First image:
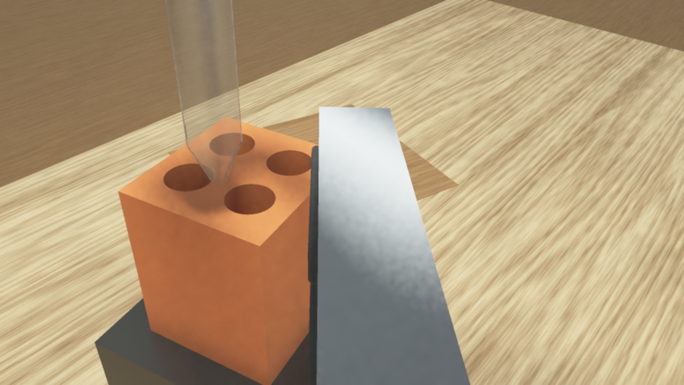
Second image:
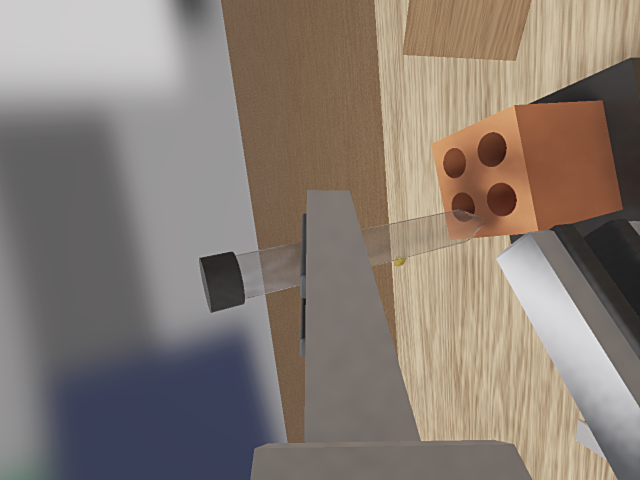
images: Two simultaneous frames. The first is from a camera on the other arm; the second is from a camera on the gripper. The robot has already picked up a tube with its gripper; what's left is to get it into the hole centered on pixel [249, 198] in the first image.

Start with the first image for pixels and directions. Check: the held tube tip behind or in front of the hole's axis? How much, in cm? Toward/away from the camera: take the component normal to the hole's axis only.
In front, 0.3 cm
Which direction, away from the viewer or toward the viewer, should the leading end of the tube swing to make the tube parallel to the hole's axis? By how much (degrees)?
0°
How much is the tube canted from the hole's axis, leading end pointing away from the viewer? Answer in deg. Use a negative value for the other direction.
0
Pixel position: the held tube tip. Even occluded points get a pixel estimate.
[218, 181]
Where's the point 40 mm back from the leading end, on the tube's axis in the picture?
[202, 31]
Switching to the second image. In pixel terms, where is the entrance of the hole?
[501, 199]
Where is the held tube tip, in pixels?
[481, 221]
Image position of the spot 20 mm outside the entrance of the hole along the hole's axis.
[465, 206]
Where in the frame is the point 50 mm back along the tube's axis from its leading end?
[381, 244]
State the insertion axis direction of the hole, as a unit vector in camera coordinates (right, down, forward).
[0.90, -0.19, 0.40]
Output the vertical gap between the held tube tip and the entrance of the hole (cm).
0.9 cm
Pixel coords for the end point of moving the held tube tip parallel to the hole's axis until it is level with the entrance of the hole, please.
[496, 217]
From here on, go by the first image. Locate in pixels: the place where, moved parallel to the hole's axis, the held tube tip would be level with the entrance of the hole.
[221, 208]
